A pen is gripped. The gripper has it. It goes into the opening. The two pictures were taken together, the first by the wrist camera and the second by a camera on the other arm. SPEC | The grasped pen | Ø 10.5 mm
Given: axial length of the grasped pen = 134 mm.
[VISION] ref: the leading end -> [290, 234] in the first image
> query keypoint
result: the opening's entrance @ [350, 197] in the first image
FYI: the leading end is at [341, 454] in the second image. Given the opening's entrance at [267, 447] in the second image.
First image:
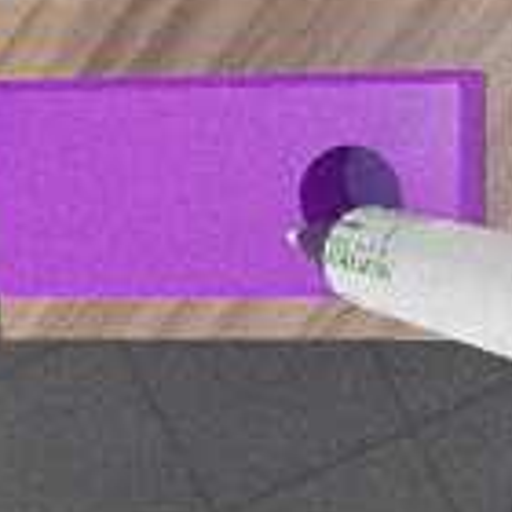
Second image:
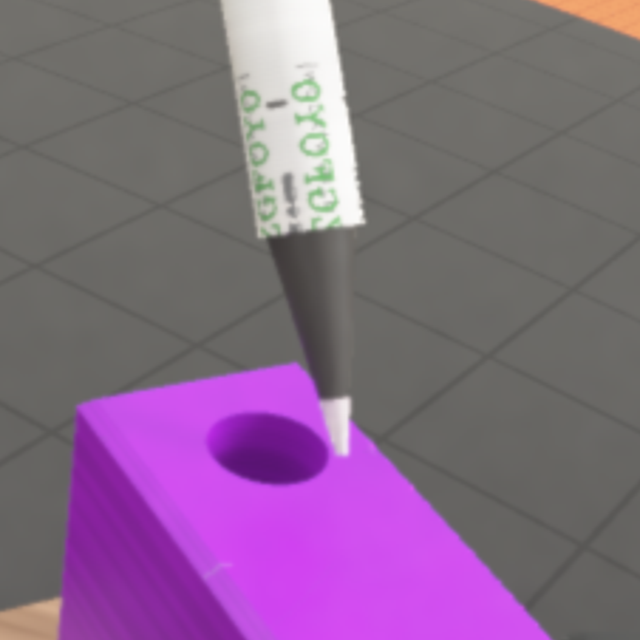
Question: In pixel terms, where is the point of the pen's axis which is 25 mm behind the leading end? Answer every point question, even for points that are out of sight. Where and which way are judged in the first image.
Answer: [379, 259]

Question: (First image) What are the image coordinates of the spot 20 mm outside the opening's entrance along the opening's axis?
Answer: [323, 213]

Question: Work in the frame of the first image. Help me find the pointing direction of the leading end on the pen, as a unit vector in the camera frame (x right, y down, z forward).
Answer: [-0.43, -0.24, 0.87]

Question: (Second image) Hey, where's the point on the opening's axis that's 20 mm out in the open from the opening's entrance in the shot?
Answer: [296, 278]

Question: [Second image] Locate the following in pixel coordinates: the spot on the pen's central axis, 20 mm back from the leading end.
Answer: [314, 254]

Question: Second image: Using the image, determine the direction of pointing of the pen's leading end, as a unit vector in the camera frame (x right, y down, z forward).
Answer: [0.15, 0.98, 0.16]

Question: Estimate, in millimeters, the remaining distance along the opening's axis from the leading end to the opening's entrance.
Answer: 3 mm

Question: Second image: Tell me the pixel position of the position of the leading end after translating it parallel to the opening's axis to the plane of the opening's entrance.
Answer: [336, 479]

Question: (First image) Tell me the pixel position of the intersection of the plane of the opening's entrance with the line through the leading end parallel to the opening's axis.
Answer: [295, 232]

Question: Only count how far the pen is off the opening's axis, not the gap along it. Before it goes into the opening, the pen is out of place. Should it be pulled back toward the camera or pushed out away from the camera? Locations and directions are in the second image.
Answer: Pushed out

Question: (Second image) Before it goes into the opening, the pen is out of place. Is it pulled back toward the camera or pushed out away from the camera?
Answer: Pulled back

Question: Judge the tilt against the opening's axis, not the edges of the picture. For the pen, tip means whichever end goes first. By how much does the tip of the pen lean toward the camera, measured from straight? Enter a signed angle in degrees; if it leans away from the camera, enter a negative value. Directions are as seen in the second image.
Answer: 28°

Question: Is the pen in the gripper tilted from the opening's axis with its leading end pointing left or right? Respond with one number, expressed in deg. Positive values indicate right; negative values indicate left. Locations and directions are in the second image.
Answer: 18

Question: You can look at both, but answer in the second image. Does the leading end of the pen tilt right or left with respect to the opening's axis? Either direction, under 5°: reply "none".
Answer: Right

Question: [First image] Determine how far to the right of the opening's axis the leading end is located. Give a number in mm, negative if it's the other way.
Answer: -7

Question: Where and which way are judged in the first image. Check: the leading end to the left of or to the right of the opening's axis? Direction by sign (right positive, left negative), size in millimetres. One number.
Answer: -7
